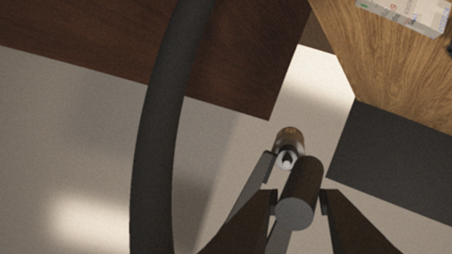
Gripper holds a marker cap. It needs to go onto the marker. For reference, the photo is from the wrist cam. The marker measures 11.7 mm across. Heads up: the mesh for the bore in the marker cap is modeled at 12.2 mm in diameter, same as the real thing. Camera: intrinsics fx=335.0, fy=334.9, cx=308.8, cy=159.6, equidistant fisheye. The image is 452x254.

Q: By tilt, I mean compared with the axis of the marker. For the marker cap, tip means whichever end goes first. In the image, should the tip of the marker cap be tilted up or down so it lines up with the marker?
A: down
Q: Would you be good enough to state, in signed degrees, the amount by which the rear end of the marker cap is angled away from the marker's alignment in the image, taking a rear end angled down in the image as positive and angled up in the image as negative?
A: +11°
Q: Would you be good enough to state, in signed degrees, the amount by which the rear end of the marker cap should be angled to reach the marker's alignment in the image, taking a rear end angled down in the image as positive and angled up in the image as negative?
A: -11°
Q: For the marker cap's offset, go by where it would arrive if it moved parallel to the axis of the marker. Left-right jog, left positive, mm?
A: 10 mm
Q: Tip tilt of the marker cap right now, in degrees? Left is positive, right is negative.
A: -10°
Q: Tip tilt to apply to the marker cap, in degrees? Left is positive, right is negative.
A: +10°
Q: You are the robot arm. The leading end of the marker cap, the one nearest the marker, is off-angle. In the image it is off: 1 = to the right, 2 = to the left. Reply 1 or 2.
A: 1
